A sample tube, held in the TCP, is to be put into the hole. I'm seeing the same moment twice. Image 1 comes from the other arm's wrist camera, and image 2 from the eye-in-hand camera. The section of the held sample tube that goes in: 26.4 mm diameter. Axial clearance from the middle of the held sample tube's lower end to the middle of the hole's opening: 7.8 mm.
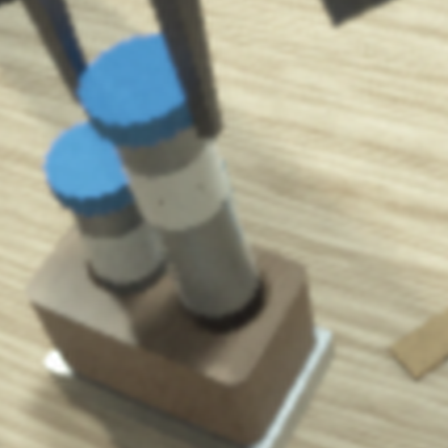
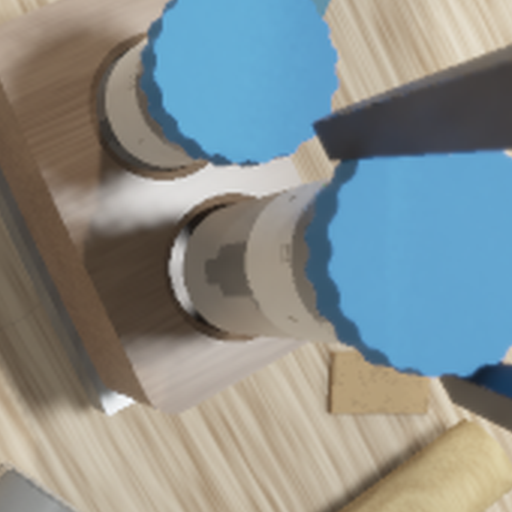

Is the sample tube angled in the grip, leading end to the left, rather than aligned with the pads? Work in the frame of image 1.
no
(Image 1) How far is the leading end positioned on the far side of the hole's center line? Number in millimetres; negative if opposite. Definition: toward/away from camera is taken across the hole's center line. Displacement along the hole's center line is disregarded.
-0.7
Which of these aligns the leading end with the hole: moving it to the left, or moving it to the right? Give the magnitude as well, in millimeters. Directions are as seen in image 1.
right, 0.7 mm
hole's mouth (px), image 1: [224, 294]
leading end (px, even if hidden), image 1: [218, 282]
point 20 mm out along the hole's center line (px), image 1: [214, 257]
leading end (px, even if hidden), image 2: [244, 269]
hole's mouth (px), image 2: [235, 267]
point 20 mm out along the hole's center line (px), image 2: [270, 267]
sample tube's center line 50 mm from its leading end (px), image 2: [331, 261]
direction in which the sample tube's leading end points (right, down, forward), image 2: [-0.40, 0.07, 0.91]
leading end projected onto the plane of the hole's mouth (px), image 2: [231, 269]
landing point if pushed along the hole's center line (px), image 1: [222, 296]
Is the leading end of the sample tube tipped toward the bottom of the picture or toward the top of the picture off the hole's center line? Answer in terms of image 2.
down
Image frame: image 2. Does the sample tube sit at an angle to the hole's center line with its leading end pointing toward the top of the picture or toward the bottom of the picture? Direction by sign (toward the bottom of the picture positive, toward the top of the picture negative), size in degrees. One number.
+2
